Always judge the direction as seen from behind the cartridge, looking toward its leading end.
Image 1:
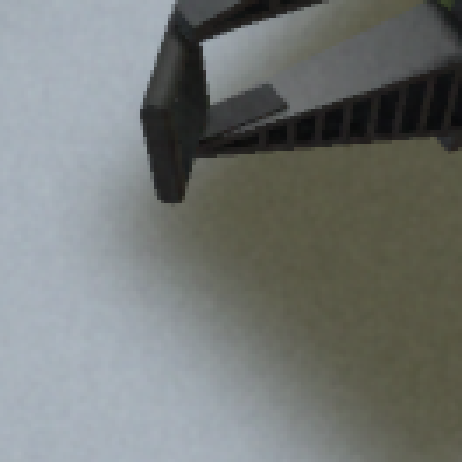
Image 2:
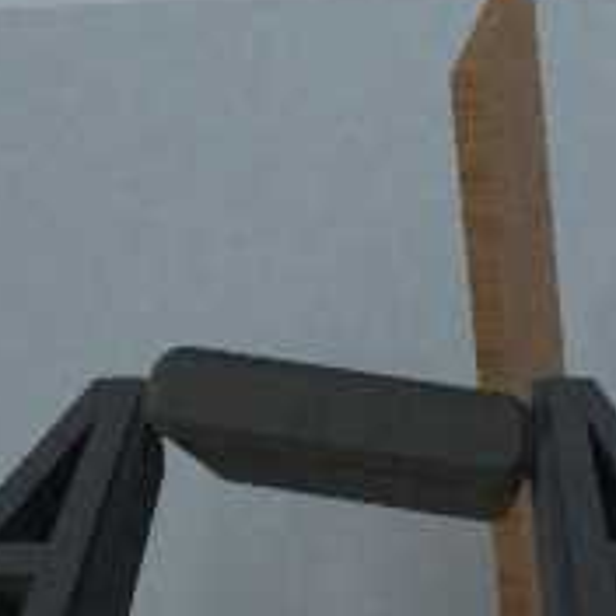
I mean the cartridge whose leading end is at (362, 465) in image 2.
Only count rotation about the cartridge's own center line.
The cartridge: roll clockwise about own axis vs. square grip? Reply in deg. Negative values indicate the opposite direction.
8

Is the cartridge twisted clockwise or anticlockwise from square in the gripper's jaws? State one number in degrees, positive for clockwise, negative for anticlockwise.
8

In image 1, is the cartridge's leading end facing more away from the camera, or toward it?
toward
